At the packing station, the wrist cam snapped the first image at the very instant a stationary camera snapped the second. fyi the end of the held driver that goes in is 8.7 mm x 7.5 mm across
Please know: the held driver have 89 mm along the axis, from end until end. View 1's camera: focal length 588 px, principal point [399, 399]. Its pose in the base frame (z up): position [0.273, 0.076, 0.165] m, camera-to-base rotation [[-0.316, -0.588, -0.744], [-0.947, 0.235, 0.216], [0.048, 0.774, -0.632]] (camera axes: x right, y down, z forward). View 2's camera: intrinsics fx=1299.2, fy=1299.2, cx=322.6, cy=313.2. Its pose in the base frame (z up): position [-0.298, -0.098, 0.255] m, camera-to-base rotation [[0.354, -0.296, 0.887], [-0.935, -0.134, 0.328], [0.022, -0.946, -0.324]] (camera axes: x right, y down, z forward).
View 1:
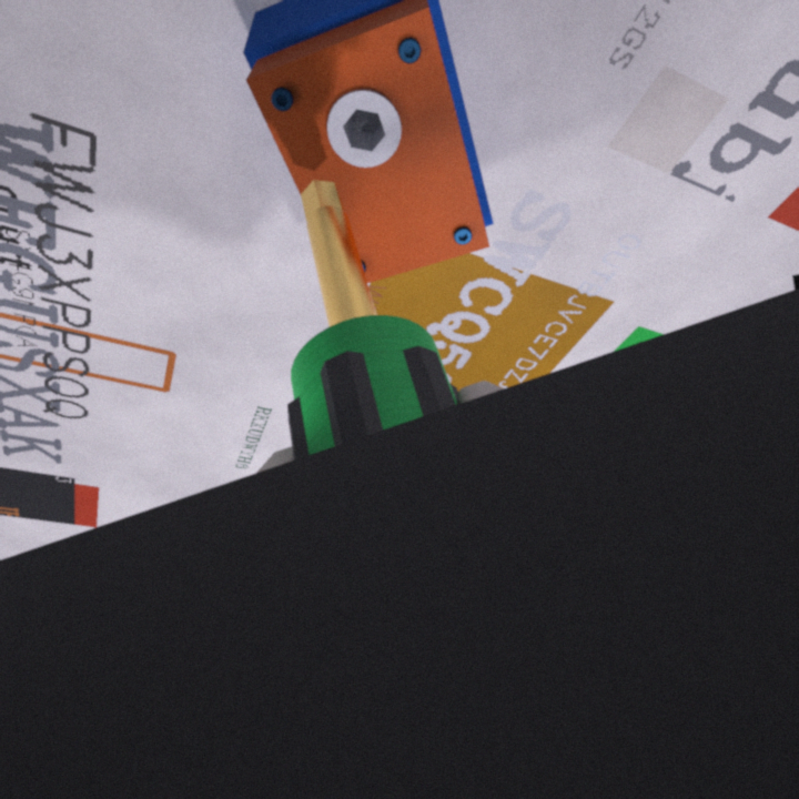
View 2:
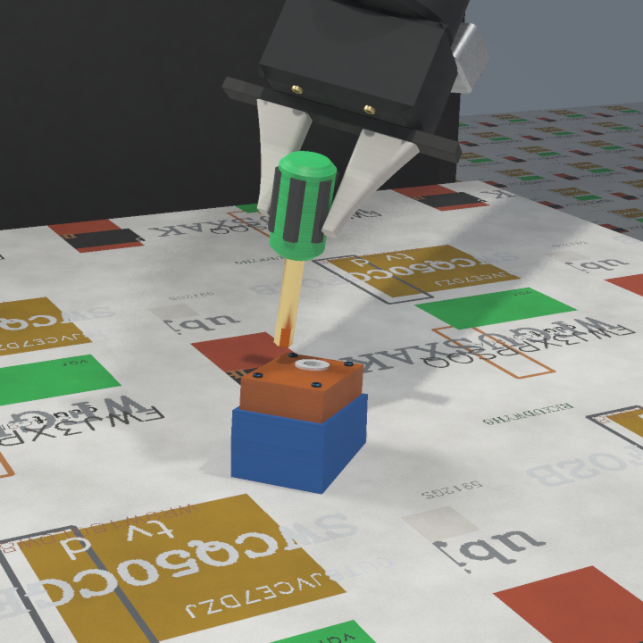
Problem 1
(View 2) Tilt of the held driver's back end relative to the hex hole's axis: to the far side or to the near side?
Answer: Near side
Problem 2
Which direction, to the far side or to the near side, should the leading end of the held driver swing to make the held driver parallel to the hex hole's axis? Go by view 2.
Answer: Near side
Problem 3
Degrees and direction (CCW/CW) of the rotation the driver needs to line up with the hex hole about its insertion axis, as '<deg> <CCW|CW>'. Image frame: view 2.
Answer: 3 CCW
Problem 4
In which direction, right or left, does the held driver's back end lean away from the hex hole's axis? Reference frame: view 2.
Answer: Right
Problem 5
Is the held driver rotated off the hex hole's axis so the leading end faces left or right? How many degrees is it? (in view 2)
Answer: 4° left
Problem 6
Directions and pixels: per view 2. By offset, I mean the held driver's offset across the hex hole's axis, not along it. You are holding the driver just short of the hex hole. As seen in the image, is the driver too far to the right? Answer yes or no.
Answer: No
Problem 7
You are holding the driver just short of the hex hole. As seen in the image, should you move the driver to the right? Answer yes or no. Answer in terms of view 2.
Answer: Yes
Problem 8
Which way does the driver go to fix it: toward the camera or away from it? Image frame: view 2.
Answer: Away from the camera, 1.9 mm.
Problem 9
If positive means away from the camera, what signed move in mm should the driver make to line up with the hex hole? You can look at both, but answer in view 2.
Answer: +1.9 mm
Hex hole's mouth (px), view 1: [364, 130]
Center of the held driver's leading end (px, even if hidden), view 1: [320, 195]
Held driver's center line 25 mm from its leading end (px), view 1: [340, 272]
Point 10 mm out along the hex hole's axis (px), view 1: [362, 149]
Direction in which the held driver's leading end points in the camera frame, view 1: [-0.23, -0.78, 0.58]
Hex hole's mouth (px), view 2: [312, 363]
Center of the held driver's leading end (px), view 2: [283, 343]
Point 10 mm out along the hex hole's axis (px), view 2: [313, 342]
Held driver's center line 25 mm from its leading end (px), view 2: [290, 294]
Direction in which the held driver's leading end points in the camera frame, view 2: [-0.13, 0.88, 0.46]
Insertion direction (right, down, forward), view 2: [-0.06, 0.97, 0.21]
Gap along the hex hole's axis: 8.8 mm
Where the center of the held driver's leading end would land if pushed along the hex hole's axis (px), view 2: [282, 362]
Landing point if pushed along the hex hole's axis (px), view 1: [324, 177]
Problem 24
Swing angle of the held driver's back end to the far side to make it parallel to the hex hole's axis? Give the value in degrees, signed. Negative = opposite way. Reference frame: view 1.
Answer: -6
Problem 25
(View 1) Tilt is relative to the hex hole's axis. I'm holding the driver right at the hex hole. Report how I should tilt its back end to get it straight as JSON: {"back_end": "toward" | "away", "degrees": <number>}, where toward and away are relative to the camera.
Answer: {"back_end": "toward", "degrees": 6}
